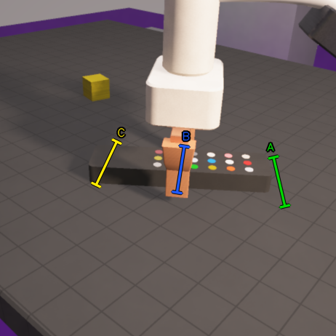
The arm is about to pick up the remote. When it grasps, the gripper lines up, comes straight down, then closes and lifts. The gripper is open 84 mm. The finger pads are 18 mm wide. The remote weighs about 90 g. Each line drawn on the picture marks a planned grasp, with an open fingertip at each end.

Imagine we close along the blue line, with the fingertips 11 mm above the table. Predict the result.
It's held firmly, and lifts cleanly.
